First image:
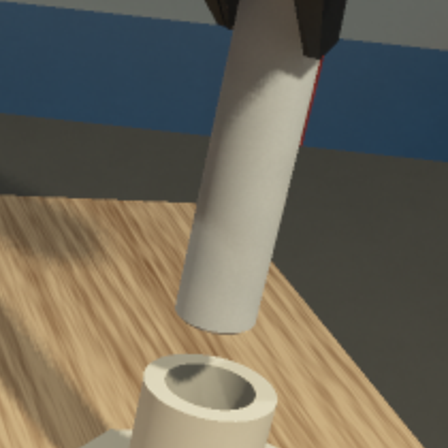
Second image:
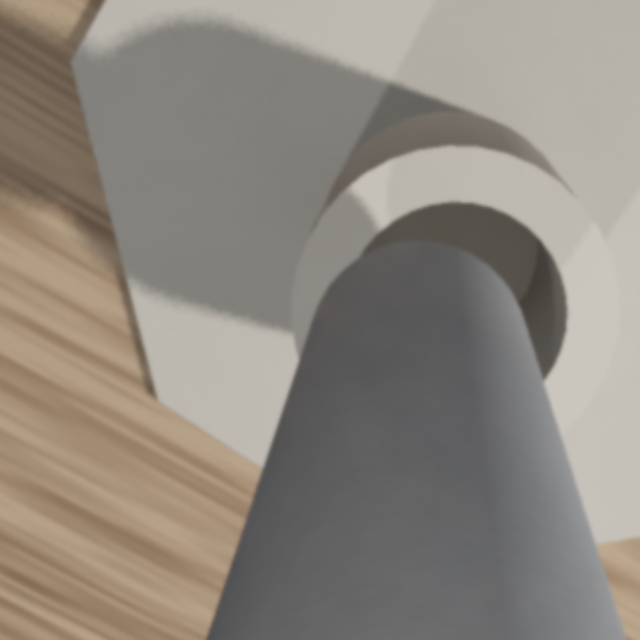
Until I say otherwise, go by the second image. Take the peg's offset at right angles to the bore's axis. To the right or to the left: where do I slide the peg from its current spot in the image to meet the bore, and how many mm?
To the right, 3.8 mm
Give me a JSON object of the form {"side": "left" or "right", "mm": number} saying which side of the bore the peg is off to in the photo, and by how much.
{"side": "left", "mm": 3.8}
